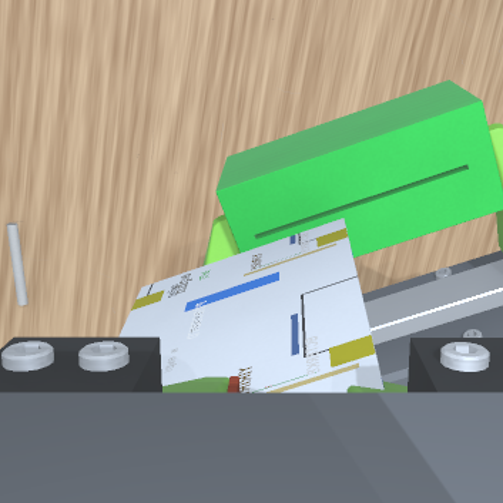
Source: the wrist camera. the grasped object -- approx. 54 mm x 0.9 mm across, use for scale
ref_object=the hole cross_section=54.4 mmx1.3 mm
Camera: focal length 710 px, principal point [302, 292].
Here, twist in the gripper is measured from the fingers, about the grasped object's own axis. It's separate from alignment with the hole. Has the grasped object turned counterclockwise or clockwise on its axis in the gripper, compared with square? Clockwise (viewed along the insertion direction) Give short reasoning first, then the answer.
Across its tip, its midline runs from [147, 286] to [338, 221]
Square in the fingers, that would run from [138, 254] to [343, 255]
So it's rolled about 20° counterclockwise
So: counterclockwise
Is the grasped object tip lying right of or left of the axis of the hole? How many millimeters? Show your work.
Tip at [241, 254], hole at [359, 202]
Gap along the axis ≈ 0.5 mm
Pushed straight in, it lands at [241, 253]
Its miss has a component of 120.5 px left
Scale that way ≈ 4.05 px/mm
Offset = 120.5 / 4.05 = 29.8 mm
So: 29.8 mm left
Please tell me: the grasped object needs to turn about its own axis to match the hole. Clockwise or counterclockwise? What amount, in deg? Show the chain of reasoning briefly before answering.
Across its tip, its midline runs from [147, 286] to [338, 221]
Matched to the hole, that would run from [147, 285] to [339, 222]
So it's rolled about 1° counterclockwise
So: 1° clockwise
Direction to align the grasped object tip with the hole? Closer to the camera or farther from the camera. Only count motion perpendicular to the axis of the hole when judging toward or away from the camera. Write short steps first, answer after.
Tip at [241, 254], hole at [359, 202]
Gap along the axis ≈ 0.5 mm
Pushed straight in, it lands at [241, 253]
Its miss has a component of 45.0 px farther from the camera
Scale that way ≈ 3.84 px/mm
Offset = 45.0 / 3.84 = 11.7 mm
So: closer
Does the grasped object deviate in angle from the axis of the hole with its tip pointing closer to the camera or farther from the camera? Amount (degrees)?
0°
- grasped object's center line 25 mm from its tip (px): [234, 295]
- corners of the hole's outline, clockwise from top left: [258, 233], [463, 165], [464, 170], [259, 238]
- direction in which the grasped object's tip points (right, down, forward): [-0.02, -0.41, 0.91]
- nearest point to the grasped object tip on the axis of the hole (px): [359, 203]
